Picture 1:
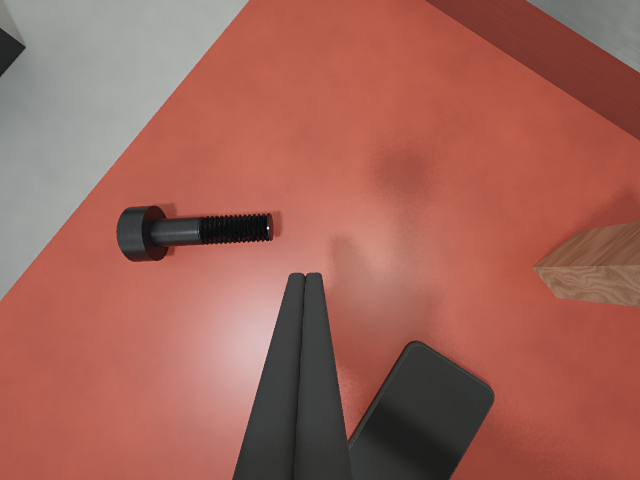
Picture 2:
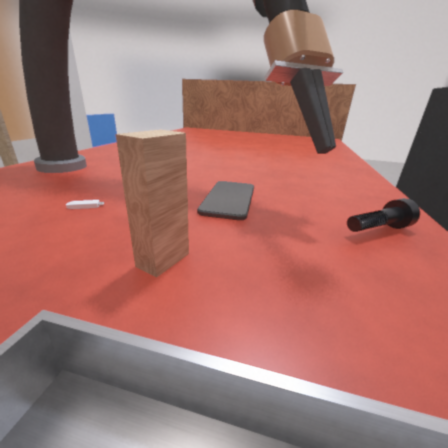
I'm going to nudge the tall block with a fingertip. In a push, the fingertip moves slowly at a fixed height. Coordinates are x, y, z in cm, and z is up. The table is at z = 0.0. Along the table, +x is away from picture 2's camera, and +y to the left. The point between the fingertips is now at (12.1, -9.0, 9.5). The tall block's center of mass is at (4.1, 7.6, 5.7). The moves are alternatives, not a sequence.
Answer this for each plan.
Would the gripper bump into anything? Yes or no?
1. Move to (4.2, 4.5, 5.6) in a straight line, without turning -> Yes
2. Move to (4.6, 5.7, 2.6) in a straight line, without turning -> Yes
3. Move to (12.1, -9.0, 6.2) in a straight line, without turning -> No
